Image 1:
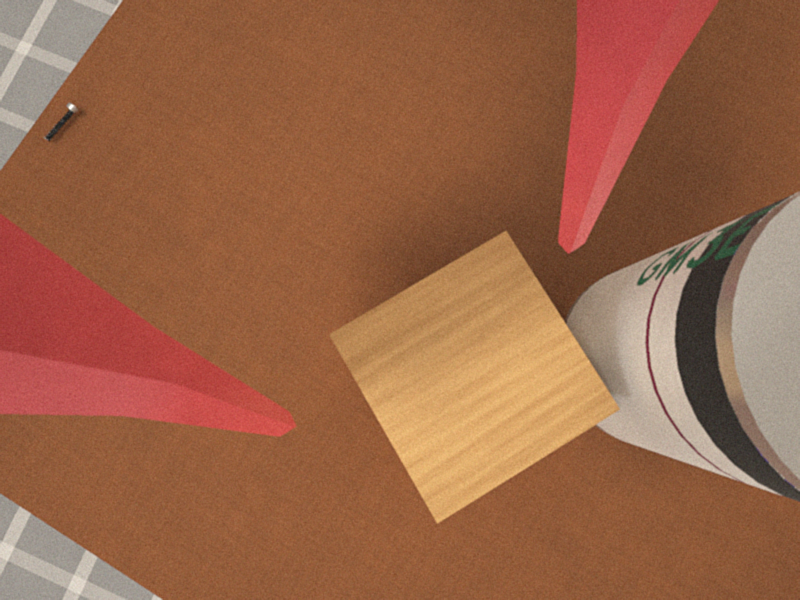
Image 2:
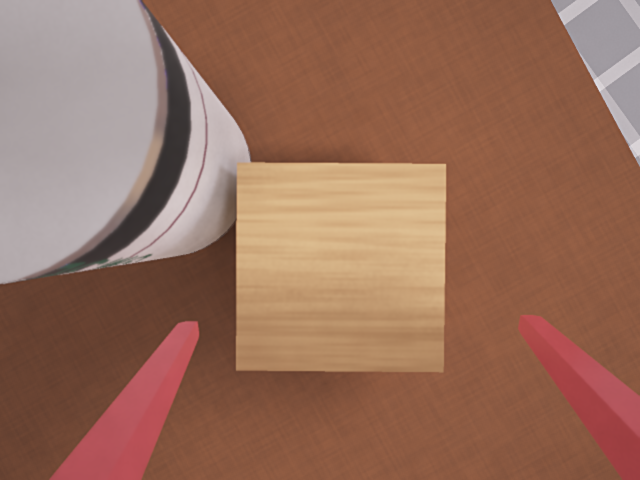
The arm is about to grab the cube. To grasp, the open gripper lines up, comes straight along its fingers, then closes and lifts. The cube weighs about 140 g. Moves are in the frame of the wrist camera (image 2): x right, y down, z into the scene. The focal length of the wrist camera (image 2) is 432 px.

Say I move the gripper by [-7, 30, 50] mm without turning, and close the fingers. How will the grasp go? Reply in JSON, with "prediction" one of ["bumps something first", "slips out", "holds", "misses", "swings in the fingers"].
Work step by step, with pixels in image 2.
Open fingertips: [214, 377] and [443, 373]
Their height above the table: 18 mm
Way in: clear.
Between the pads: nothing. They close 13 mm to the side of it.
Answer: {"prediction": "misses"}

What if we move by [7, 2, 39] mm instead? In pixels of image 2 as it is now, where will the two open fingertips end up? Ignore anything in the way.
[246, 311] and [490, 306]

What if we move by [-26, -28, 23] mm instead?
[140, 230] and [410, 225]

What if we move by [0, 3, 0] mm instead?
[198, 340] and [519, 334]
